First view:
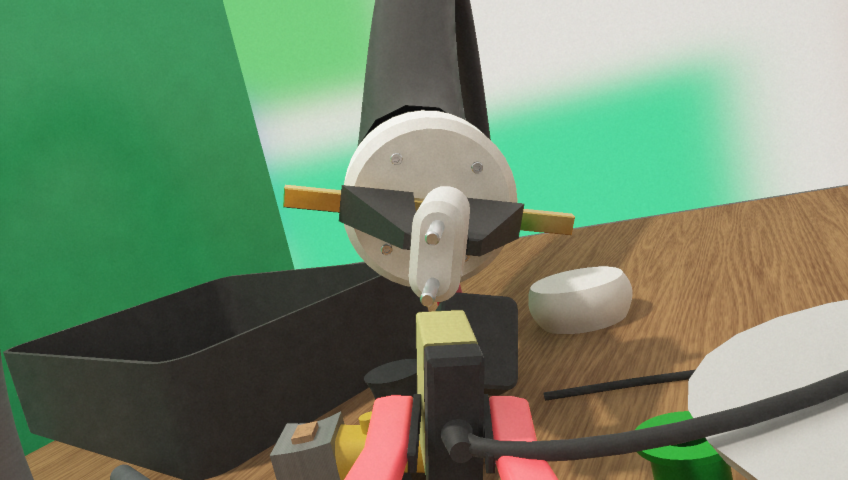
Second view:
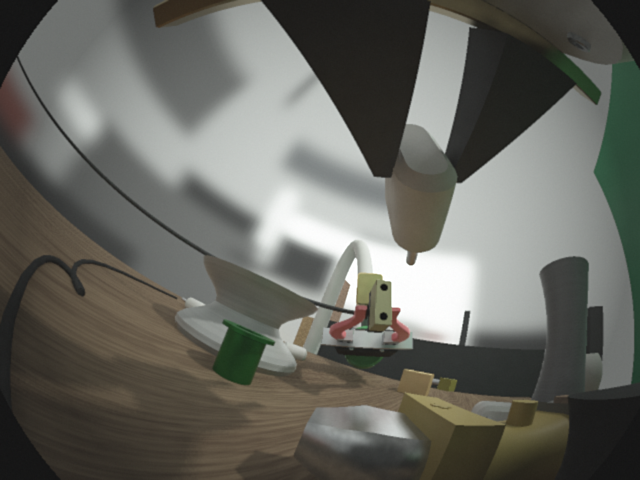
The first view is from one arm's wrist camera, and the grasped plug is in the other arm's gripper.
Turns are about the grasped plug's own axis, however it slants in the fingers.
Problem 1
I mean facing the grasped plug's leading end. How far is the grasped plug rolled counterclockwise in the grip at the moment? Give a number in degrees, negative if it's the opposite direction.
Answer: +2
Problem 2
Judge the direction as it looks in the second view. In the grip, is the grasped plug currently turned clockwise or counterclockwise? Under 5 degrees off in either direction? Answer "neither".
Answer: neither
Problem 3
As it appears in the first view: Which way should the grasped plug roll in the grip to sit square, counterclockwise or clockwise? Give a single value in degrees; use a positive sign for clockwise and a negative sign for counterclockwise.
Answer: +2
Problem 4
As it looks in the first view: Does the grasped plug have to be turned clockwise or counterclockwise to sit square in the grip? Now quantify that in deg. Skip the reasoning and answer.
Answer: Clockwise, 2 degrees
